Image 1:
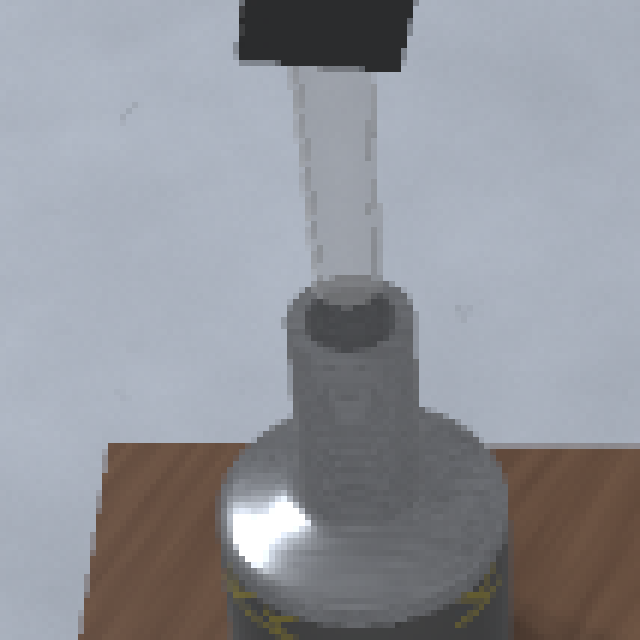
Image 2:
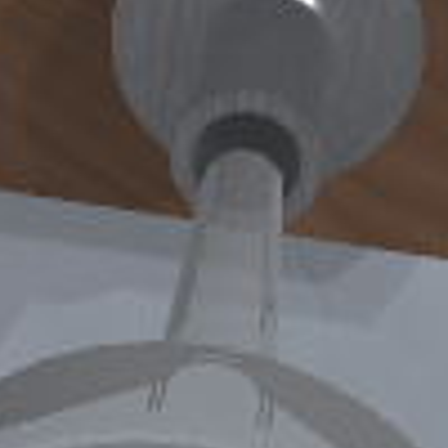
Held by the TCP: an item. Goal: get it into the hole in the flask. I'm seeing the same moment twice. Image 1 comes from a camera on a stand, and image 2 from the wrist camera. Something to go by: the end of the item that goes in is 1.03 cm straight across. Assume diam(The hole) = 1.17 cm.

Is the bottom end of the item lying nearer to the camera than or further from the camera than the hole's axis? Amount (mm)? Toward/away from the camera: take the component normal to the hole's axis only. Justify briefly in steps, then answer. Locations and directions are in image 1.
Image 1: tip at (347,284), hole at (350,319)
Image 2: tip at (243,186), hole at (246,162)
Let g be the gap along the axis, d the offset away from image 1's camera, and s the offset to the right in image 1
s ≈ -0.1 mm
In image 1 it looks 4.3 mm out along the axis: 0.73 g + 0.68 d = 4.3
In image 2 it looks 0.1 mm across the axis (right is positive): 0.99 d + 0.14 s = 0.1
Solving: g = 5.8 mm, d = 0.1 mm
Answer: further, 0.1 mm

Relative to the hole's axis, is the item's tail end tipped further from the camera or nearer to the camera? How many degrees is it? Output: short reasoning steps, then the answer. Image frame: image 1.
If it were straight, the item would be seen about 47° from end-on
It's seen about 48° from end-on
Its tail end leans 48 - 47 = 1° further from the camera, so its tip points nearer to the camera
Answer: further, 1°

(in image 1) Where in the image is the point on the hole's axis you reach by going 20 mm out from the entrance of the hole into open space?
(341,198)

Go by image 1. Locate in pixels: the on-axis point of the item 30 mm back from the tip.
(334,93)

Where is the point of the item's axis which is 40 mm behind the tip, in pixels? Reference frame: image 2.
(210,406)

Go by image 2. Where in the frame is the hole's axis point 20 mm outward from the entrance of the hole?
(231,253)

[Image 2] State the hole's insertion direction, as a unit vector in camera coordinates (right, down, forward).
[0.11, -0.24, 0.96]

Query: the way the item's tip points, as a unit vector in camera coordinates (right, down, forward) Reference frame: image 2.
[0.11, -0.24, 0.96]

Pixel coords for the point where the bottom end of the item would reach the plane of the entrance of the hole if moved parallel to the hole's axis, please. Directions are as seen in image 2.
(247,161)

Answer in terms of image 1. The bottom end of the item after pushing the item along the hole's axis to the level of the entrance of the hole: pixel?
(349,319)
